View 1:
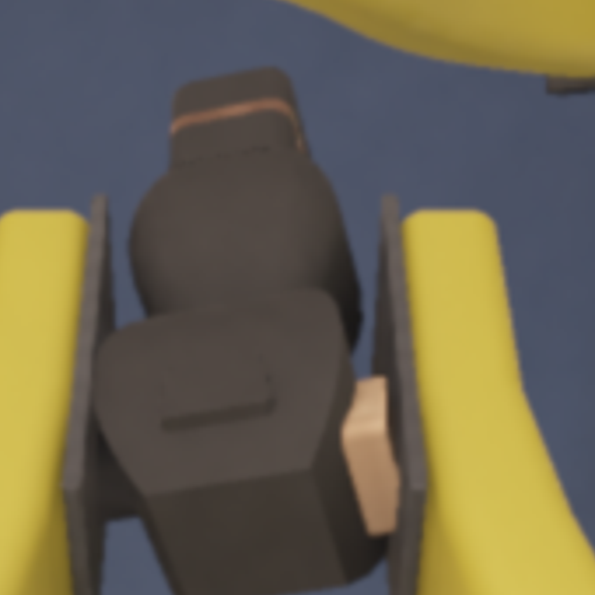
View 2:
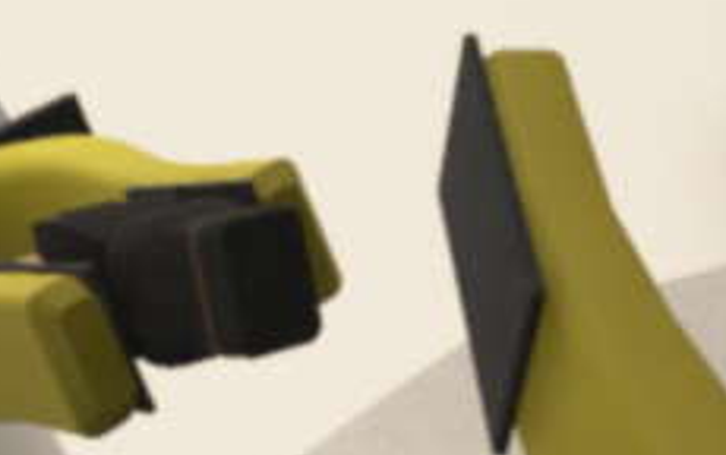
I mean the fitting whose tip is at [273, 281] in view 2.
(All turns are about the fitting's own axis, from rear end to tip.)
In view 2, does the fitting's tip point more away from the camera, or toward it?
toward
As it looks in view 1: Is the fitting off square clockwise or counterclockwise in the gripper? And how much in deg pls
counterclockwise, 14 degrees
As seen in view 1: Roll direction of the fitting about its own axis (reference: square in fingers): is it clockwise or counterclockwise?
counterclockwise
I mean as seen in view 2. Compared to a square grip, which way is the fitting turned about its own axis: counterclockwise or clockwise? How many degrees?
clockwise, 14 degrees
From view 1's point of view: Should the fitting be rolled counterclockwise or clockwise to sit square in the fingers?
clockwise
